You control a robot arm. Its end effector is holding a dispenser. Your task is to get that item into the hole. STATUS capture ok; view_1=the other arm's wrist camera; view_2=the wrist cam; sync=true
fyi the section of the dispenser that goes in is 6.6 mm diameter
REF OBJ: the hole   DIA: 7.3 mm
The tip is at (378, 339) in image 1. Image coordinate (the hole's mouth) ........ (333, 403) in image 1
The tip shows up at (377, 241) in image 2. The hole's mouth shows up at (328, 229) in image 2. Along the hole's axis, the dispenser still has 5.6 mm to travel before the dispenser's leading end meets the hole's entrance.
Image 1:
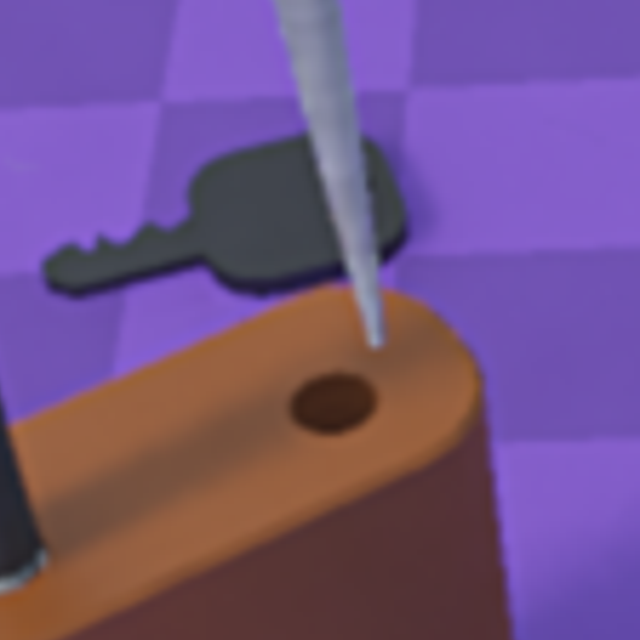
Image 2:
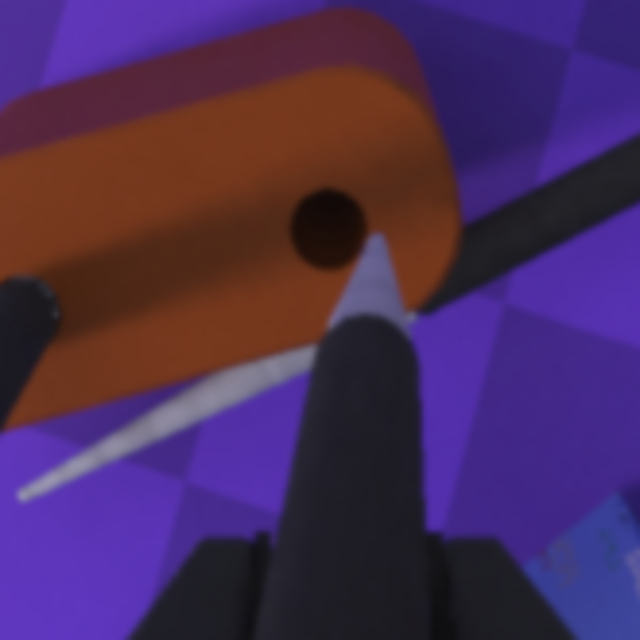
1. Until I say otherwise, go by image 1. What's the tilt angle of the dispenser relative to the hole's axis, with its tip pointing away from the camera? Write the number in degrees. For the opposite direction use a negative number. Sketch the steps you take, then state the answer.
If it were straight, the dispenser would be seen about 47° from end-on
It's seen about 50° from end-on
Its back end leans 50 - 47 = 3° away from the camera, so its tip points towards the camera
Answer: -3
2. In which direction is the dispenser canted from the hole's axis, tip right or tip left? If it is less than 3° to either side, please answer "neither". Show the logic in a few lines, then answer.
Tip at (378, 339)
20 mm back along its center line: (336, 140)
If it were straight, that would be at (349, 147)
The difference has a component of 11.1 px left
At about 13.41 px/mm, that's 11.1 / 13.41 = 0.8 mm
Its back end leans asin(0.8 / 20) = 2° that way, so its tip points right
Answer: neither
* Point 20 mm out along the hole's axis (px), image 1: (302, 218)
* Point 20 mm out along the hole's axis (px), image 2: (327, 282)
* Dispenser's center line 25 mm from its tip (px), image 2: (372, 293)
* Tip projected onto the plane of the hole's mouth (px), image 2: (375, 228)
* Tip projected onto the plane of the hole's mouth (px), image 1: (386, 389)
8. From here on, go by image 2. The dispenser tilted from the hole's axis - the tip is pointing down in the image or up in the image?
Down
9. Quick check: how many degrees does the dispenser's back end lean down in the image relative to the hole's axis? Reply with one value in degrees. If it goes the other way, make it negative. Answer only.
-3
